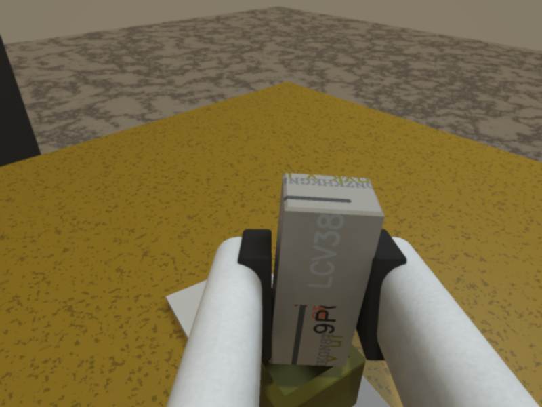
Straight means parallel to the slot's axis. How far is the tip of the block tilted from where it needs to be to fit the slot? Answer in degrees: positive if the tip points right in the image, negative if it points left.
-3°
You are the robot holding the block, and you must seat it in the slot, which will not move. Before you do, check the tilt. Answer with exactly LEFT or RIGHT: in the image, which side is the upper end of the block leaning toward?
RIGHT
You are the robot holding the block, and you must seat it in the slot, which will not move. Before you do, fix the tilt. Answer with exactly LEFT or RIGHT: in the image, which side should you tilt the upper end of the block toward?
LEFT
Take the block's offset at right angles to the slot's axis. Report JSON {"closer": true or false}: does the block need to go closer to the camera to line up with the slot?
{"closer": false}
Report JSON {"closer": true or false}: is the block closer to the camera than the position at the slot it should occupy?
{"closer": true}
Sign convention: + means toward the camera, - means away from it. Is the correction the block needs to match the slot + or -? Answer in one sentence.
The correction is -.
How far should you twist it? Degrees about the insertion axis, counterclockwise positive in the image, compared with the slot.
+32
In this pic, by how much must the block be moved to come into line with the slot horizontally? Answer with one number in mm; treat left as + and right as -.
+1.2 mm
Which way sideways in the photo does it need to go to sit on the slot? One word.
left
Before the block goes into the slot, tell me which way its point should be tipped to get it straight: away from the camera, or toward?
Away
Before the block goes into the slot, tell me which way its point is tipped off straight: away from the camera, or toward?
Toward
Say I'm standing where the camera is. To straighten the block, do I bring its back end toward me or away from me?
Toward
